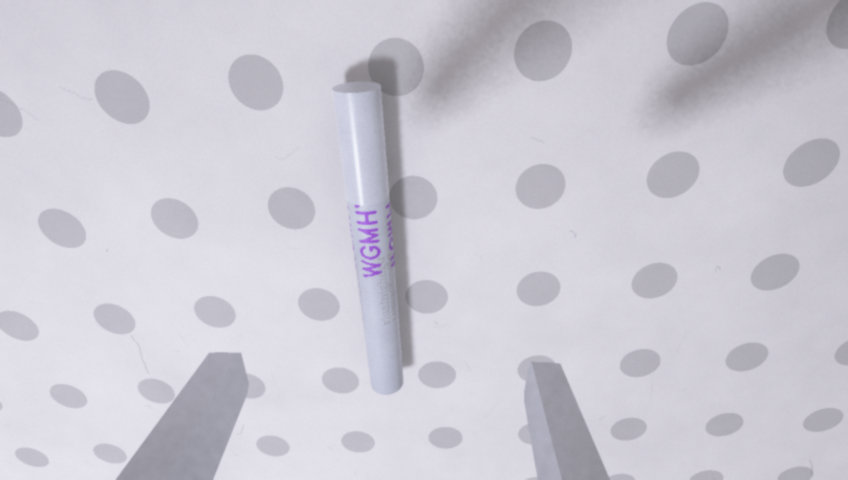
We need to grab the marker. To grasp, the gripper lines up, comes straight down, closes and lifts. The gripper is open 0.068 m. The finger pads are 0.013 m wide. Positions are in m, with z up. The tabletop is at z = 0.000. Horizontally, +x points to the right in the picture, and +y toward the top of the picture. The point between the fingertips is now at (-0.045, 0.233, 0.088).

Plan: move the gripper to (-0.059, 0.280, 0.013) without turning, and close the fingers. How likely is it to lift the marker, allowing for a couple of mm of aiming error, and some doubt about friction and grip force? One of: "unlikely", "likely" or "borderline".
borderline
